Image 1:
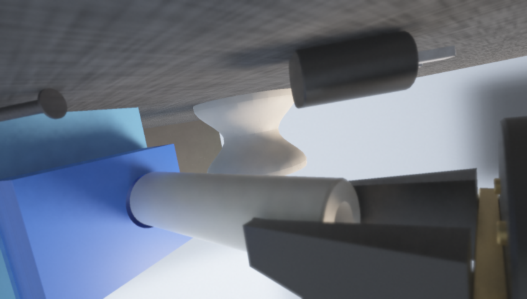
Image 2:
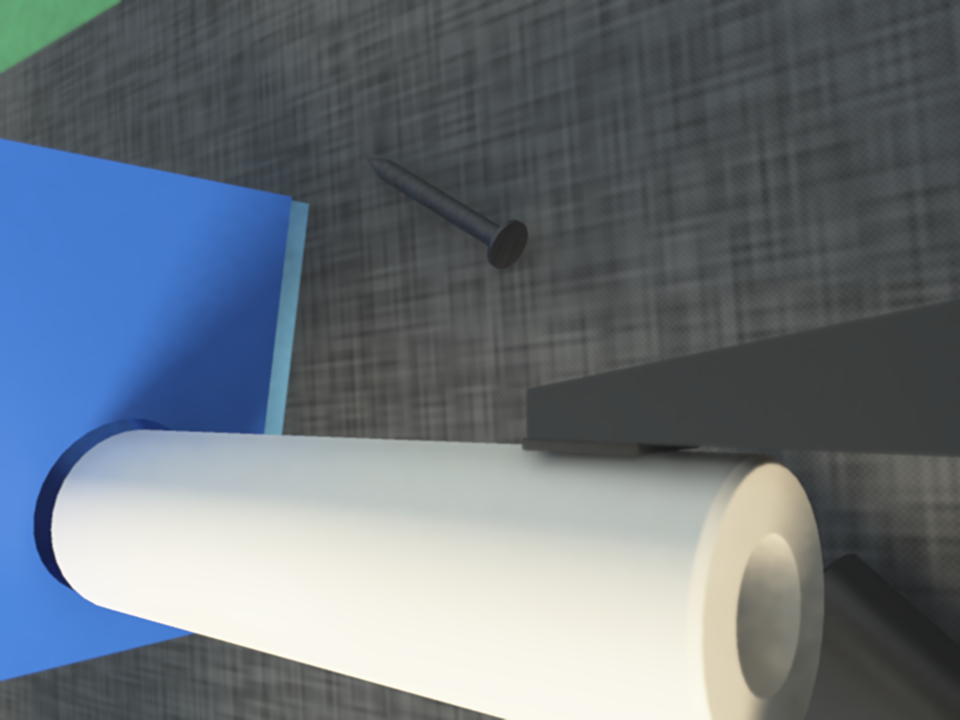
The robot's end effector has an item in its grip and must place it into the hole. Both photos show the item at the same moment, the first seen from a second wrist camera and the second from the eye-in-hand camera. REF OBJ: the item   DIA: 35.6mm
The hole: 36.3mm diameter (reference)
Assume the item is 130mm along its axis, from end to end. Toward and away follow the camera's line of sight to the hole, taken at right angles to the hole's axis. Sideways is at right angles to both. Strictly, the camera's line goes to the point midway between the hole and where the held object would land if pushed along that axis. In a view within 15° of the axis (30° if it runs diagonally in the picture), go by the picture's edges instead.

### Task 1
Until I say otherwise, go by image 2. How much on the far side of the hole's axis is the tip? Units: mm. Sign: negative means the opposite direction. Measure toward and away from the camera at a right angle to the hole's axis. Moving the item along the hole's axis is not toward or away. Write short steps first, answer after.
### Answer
Image 2: tip at [139, 518], hole at [122, 506]
Image 1: tip at [156, 198], hole at [150, 200]
Let g be the gap along the axis, d the offset away from image 2's camera, and s the offset downward in image 2
s ≈ 0.7 mm
In image 2 it looks 4.0 mm out along the axis: 0.57 g + 0.82 d = 4.0
In image 1 it looks -1.6 mm across the axis (down is positive): -0.99 d + 0.15 s = -1.6
Solving: g = 4.5 mm, d = 1.7 mm
=> +1.7
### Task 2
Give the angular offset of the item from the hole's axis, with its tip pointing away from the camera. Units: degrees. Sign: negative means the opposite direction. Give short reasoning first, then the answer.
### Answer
Tip at [139, 518]
50 mm back along its center line: [301, 543]
If it were straight, that would be at [303, 597]
The difference has a component of 22.5 px toward the camera
At about 4.2 px/mm, that's 22.5 / 4.2 = 5.4 mm
Its back end leans asin(5.4 / 50) = 6° that way, so its tip points away from the camera
=> +6
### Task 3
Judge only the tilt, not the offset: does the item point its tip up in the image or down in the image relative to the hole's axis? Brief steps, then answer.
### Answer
Tip at [139, 518]
50 mm back along its center line: [301, 543]
If it were straight, that would be at [303, 597]
The difference has a component of 46.8 px up in the image
At about 6.25 px/mm, that's 46.8 / 6.25 = 7.5 mm
Its back end leans asin(7.5 / 50) = 9° that way, so its tip points down in the image
=> down
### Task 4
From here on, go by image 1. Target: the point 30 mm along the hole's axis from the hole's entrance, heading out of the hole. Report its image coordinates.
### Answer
[182, 200]
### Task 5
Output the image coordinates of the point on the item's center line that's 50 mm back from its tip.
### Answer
[204, 205]
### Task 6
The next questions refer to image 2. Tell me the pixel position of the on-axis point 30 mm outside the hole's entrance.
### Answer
[211, 548]
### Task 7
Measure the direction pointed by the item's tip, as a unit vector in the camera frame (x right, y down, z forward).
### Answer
[-0.77, 0.03, 0.64]
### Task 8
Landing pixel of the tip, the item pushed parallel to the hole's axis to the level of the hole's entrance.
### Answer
[127, 512]
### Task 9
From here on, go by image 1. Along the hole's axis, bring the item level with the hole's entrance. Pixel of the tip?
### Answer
[151, 198]
